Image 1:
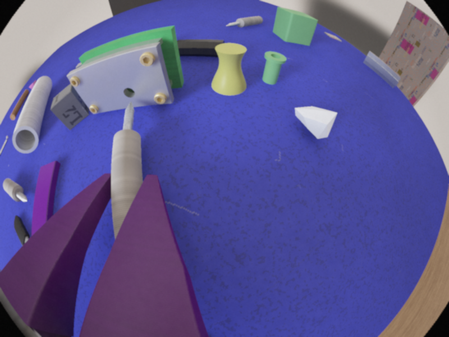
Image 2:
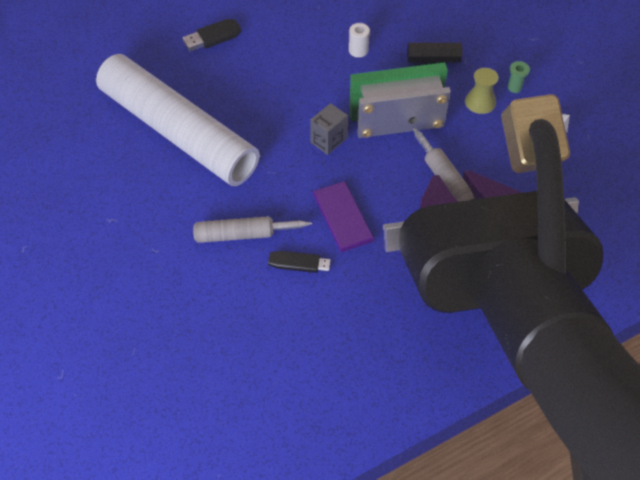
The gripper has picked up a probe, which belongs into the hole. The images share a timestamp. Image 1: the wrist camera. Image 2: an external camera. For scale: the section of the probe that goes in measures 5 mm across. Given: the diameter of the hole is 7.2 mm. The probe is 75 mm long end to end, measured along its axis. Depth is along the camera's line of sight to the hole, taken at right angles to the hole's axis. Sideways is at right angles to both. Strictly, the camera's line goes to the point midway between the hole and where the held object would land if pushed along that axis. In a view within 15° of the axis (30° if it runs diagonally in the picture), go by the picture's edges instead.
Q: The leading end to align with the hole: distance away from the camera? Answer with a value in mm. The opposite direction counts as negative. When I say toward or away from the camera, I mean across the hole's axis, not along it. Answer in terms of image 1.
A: -3.7
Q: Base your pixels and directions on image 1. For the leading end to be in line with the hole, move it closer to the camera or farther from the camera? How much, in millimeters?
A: closer, 3.7 mm
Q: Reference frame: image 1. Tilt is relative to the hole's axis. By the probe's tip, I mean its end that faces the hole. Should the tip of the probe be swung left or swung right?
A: It should be swung right.
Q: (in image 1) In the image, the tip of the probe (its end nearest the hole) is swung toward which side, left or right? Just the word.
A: left
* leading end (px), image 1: (131, 102)
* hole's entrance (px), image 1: (129, 92)
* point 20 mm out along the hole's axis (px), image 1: (115, 120)
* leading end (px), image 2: (413, 127)
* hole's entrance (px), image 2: (413, 120)
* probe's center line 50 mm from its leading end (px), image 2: (451, 180)
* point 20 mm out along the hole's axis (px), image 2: (419, 143)
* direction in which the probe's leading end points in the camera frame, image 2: [-0.45, -0.75, 0.49]
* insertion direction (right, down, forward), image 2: [-0.17, -0.83, 0.54]
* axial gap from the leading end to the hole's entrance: 2.2 mm
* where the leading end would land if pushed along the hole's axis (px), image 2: (412, 125)
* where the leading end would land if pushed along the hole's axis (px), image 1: (132, 99)
